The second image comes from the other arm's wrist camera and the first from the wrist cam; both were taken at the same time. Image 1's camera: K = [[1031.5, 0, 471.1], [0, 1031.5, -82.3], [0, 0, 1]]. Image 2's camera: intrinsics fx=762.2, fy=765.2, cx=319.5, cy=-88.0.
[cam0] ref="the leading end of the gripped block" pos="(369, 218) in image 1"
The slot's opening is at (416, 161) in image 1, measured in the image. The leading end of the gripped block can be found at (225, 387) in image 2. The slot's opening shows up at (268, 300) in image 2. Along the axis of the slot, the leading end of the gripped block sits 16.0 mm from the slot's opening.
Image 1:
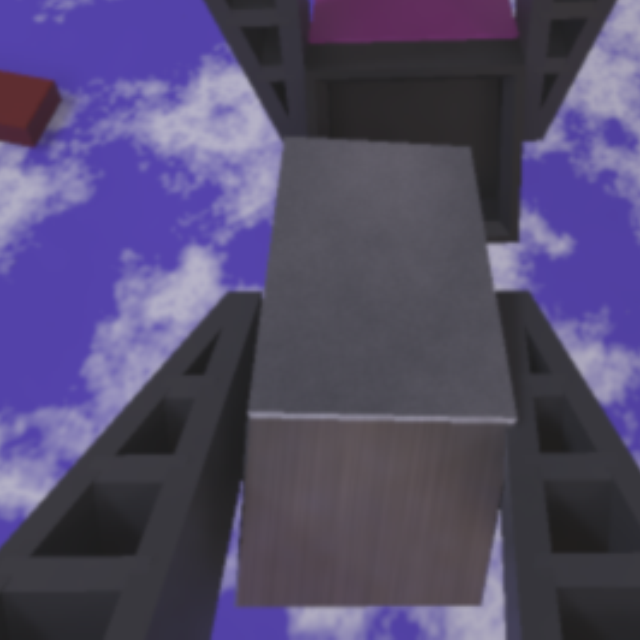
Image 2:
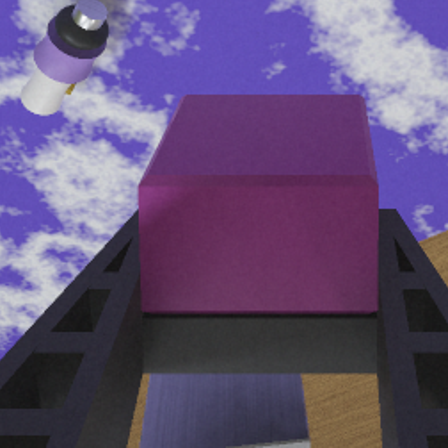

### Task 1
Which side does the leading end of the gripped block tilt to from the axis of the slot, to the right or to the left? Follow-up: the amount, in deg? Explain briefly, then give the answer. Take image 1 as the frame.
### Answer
Leading end at (369, 218)
50 mm back along its center line: (371, 505)
If it were straight, that would be at (362, 514)
The difference has a component of 9.4 px to the right
At about 9.29 px/mm, that's 9.4 / 9.29 = 1.0 mm
Its tail end leans asin(1.0 / 50) = 1° that way, so its leading end points to the left
=> 1° left
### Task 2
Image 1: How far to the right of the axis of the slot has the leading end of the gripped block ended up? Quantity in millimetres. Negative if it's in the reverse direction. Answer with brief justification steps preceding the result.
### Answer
Leading end at (369, 218), slot at (416, 161)
Gap along the axis ≈ 16.0 mm
Pushed straight in, it lands at (370, 156)
Its miss has a component of 46.0 px to the left
Scale that way ≈ 5.97 px/mm
Offset = 46.0 / 5.97 = 7.7 mm
=> -7.7
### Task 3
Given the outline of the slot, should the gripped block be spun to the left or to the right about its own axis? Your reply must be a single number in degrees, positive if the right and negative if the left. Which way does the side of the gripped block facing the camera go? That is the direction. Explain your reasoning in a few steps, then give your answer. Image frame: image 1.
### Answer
Across its leading end, its midline runs from (277, 213) to (458, 222)
Matched to the slot, that would run from (277, 223) to (459, 213)
So it's rolled about 7° to the right
=> -7
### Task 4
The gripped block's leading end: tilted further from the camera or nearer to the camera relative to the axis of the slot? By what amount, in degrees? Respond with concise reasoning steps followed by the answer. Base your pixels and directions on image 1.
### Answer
If it were straight, the gripped block would be seen about 38° from end-on
It's seen about 37° from end-on
Its tail end leans 38 - 37 = 1° nearer to the camera, so its leading end points further from the camera
=> 1° further
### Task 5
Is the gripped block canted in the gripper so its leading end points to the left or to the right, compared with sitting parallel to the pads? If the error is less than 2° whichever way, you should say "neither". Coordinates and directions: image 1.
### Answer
left
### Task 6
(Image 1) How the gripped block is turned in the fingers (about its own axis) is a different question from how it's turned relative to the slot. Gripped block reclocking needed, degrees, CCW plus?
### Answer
+7°
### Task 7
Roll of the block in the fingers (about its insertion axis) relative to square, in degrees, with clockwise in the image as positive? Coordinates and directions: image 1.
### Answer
7°
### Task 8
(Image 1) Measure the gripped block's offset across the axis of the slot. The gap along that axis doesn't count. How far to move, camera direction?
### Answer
1.1 mm away from the camera.
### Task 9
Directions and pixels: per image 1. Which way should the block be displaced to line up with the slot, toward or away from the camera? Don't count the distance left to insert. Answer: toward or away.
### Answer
away
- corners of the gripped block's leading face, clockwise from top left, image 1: (284, 135), (469, 146), (447, 294), (272, 288)
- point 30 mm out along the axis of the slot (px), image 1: (422, 286)
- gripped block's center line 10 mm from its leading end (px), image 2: (227, 439)
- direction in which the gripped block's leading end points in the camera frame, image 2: [-0.02, -0.99, -0.10]
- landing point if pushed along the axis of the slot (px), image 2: (223, 304)
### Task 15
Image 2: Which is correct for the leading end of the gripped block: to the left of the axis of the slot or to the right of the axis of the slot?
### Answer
left
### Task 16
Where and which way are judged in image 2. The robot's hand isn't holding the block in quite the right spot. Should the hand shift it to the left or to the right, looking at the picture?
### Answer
It should shift it to the right.
